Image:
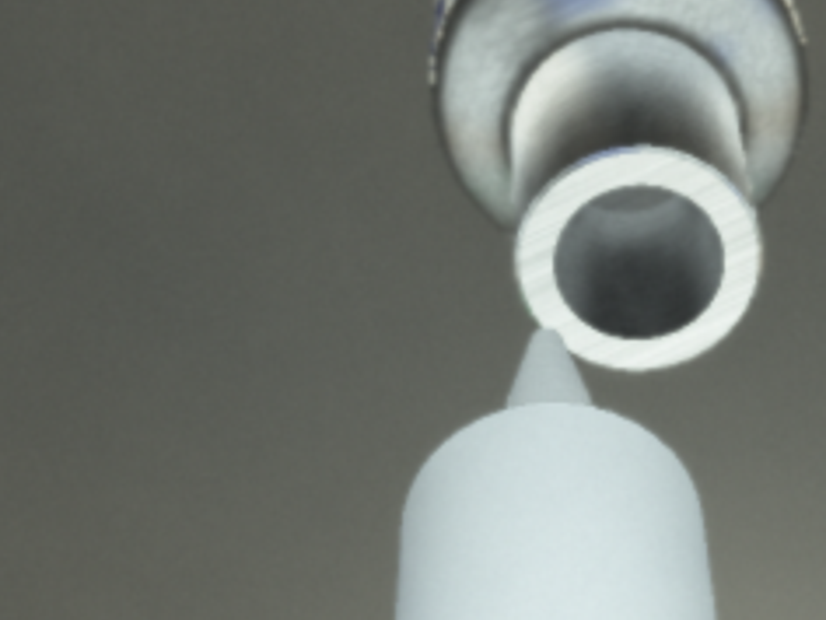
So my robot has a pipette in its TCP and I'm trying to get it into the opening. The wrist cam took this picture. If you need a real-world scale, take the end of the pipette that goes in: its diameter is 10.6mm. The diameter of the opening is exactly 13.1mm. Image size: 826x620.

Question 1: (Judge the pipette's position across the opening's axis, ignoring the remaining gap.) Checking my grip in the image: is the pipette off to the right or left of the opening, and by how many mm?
Left, 7.0 mm
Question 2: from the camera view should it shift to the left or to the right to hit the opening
to the right
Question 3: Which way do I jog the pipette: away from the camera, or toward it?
away
